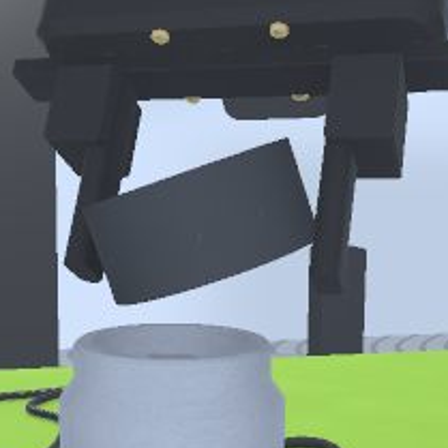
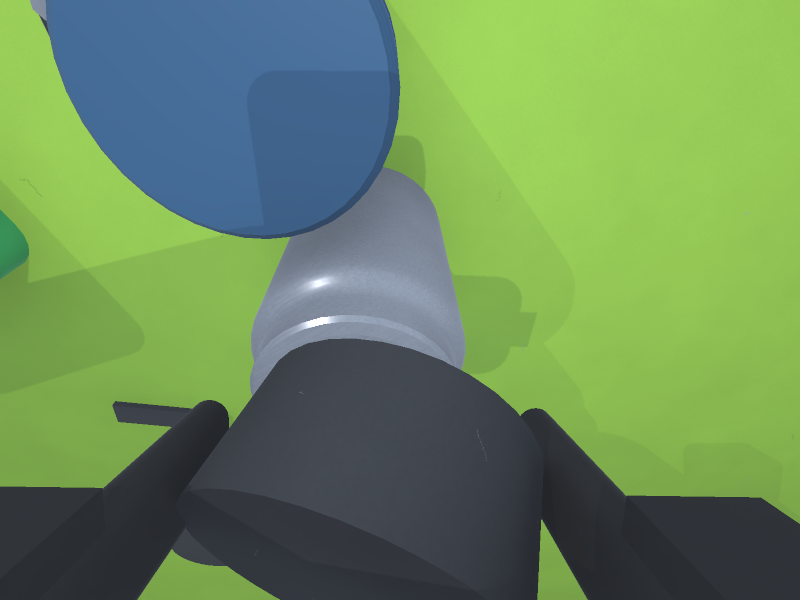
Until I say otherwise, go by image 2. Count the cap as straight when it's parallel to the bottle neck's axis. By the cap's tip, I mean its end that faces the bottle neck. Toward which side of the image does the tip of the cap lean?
Right
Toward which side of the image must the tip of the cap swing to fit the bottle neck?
Left
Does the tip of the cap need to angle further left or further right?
Further left
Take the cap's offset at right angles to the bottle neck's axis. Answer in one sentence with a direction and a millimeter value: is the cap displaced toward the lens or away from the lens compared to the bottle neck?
It is displaced 9.2 mm toward the lens.
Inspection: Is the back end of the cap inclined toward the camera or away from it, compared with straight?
The back end is inclined 5° away from the camera.
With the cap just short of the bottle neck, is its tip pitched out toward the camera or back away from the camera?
Out toward the camera
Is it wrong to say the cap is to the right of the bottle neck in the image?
No
